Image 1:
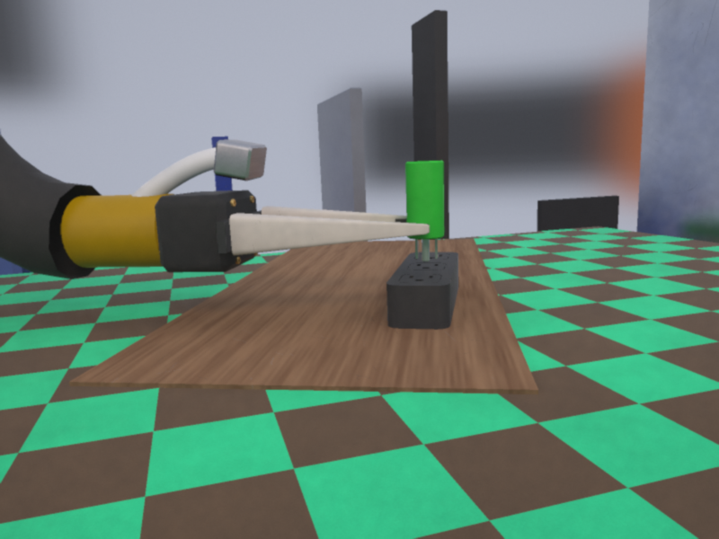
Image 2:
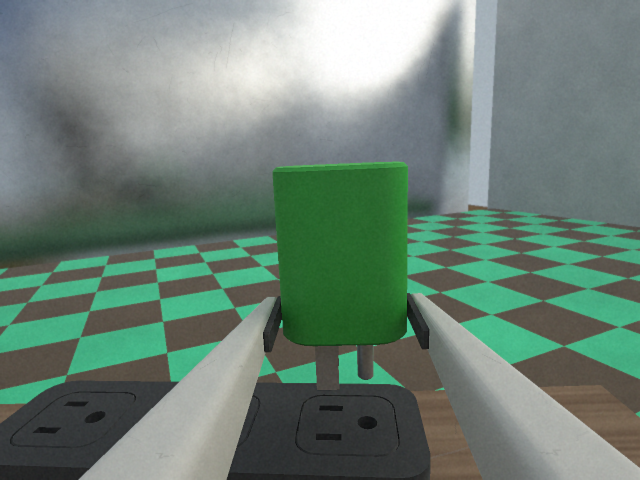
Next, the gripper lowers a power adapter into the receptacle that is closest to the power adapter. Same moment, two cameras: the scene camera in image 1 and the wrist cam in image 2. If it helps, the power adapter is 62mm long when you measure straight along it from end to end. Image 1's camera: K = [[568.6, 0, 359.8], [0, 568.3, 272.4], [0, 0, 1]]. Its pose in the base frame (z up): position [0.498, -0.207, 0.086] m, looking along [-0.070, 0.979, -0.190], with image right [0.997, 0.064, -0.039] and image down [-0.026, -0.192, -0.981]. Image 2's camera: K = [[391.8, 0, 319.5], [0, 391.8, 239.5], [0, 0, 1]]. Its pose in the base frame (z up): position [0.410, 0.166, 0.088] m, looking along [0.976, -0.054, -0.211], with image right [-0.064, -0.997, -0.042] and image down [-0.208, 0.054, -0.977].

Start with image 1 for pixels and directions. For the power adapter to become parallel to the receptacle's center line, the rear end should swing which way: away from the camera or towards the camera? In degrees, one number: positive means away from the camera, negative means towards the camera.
0
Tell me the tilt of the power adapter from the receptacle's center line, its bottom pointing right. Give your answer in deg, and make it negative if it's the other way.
0
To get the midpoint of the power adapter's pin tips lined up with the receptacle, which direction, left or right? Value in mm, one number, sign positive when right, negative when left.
-4.1
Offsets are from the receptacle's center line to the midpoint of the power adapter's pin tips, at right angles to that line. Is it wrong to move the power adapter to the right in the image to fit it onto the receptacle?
Yes
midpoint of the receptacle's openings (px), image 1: (420,278)
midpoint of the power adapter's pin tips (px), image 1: (426,259)
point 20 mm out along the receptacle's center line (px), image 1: (419,247)
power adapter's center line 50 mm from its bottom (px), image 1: (425,180)
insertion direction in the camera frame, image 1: [0.04, 0.98, 0.19]
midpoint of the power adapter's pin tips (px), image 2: (345,376)
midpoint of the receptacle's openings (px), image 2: (347,422)
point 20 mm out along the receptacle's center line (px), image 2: (345,360)
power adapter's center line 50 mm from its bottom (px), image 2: (340,210)
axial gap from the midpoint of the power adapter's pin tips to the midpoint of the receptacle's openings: 12.2 mm
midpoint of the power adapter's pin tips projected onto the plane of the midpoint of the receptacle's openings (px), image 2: (346,413)
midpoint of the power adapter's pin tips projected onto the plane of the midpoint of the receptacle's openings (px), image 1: (426,278)
